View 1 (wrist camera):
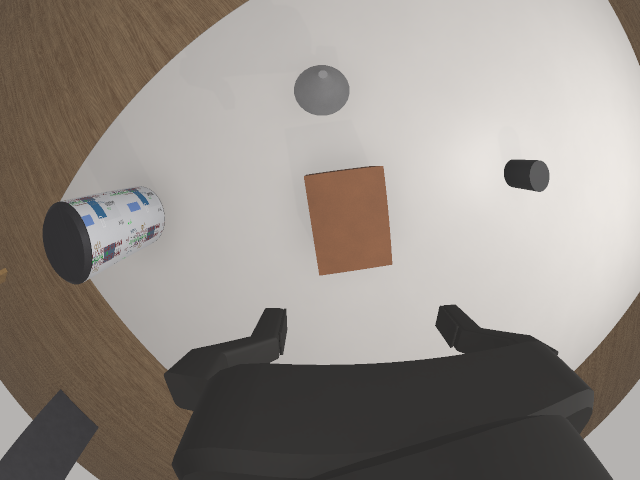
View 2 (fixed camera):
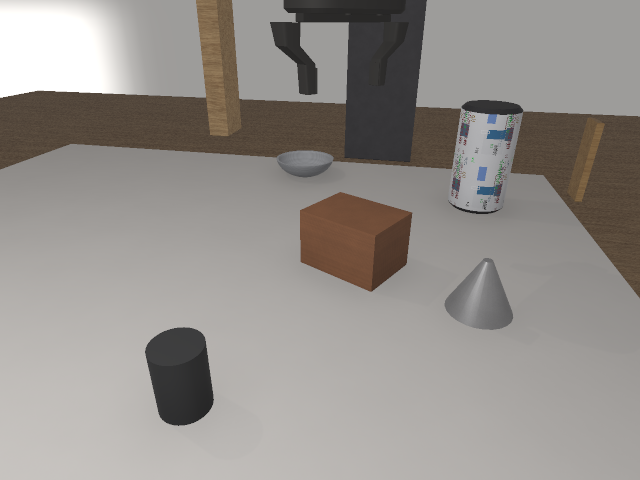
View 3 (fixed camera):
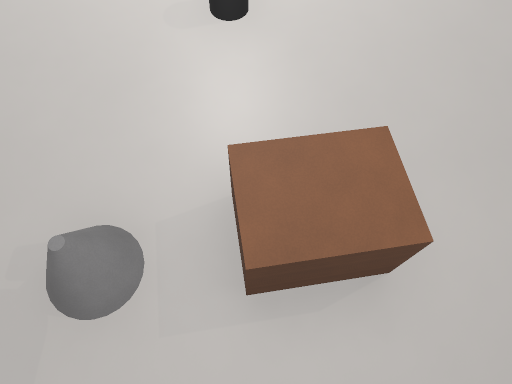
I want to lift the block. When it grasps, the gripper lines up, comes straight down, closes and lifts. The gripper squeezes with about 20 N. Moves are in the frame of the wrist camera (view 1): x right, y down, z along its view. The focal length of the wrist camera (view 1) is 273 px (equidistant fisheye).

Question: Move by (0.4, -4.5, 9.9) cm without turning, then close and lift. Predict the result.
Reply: It's held firmly, and lifts cleanly.

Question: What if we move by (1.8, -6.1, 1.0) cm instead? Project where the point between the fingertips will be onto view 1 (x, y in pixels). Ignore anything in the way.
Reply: (398, 186)

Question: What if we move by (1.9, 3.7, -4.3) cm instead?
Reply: (428, 440)
